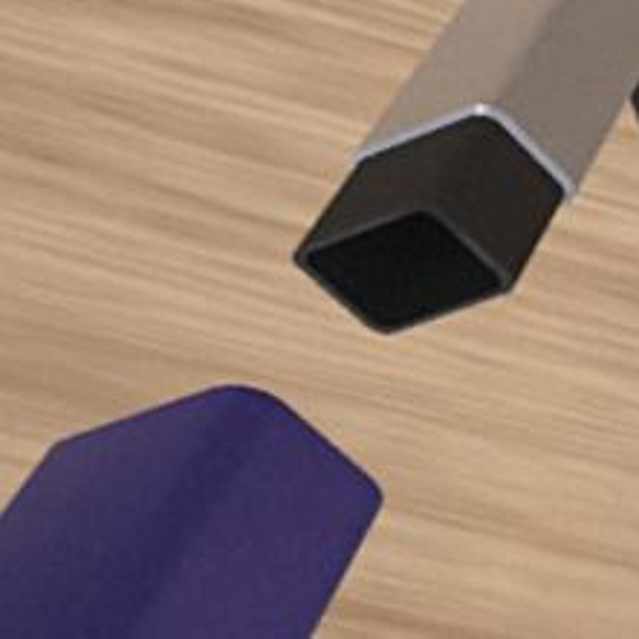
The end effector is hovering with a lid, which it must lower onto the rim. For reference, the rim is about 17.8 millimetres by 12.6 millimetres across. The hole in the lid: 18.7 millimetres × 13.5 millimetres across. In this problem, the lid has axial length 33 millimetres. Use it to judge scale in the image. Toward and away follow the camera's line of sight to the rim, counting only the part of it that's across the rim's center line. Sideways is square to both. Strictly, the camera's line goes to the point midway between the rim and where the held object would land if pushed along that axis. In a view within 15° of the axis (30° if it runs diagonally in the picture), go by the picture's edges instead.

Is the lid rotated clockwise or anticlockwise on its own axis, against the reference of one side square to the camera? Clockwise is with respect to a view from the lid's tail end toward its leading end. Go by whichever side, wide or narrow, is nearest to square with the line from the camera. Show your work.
Across its leading end, its midline runs from (137, 410) to (296, 537)
Square to the camera, that would run from (106, 433) to (327, 517)
So it's rolled about 29° clockwise
Answer: clockwise
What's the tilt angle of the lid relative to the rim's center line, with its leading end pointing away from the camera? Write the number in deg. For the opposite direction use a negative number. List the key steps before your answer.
If it were straight, the lid would be seen about 61° from end-on
It's seen about 59° from end-on
Its tail end leans 61 - 59 = 2° nearer to the camera, so its leading end points further from the camera
Answer: +2
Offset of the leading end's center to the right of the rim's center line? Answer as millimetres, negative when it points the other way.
-3.4
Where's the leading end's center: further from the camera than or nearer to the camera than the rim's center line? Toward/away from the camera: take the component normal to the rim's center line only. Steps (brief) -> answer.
Leading end at (219, 476), rim at (403, 271)
Gap along the axis ≈ 28.1 mm
Pushed straight on, it lands at (401, 203)
Its miss has a component of 61.6 px nearer to the camera
Scale that way ≈ 7.18 px/mm
Offset = 61.6 / 7.18 = 8.6 mm
Answer: nearer
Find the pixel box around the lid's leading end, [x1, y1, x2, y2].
[26, 370, 406, 571]
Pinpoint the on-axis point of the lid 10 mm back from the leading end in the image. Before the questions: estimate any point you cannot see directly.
(140, 599)
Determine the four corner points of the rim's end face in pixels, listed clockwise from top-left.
(282, 254), (429, 198), (523, 287), (380, 339)
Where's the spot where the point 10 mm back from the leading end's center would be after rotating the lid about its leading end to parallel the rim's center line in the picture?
(136, 600)
